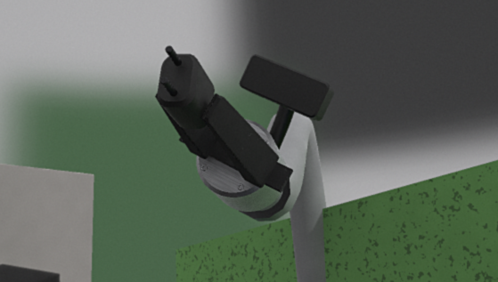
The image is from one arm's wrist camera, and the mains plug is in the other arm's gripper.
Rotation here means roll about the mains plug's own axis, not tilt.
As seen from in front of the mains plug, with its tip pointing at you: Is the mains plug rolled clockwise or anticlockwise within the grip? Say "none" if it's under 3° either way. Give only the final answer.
anticlockwise
